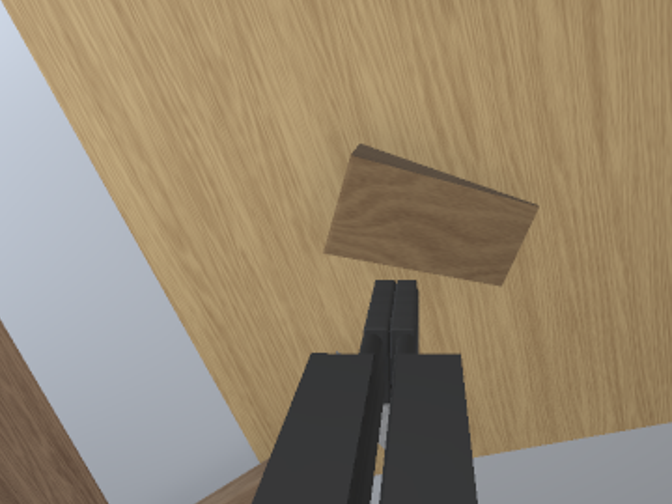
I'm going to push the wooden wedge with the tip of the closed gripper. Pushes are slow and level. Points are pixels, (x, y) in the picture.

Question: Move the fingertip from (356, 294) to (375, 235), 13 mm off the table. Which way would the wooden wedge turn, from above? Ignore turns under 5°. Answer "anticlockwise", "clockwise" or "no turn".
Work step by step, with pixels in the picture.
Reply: In the picture, it goes mostly up.
The center of mass is at (410, 216).
The push's line passes left of the center of mass.
Pushing up, left of the center of mass, turns it clockwise.
Answer: clockwise
